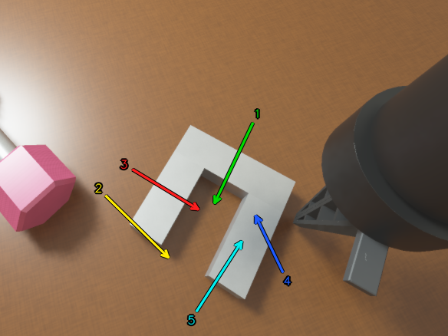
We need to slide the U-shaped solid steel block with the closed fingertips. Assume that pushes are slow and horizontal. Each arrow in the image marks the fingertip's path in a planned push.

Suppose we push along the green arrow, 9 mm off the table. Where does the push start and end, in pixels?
From (252, 123) to (214, 202)

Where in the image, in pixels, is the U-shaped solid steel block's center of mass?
(215, 199)

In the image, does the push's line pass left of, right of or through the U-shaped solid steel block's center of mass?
Through it

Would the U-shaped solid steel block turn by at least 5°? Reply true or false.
false
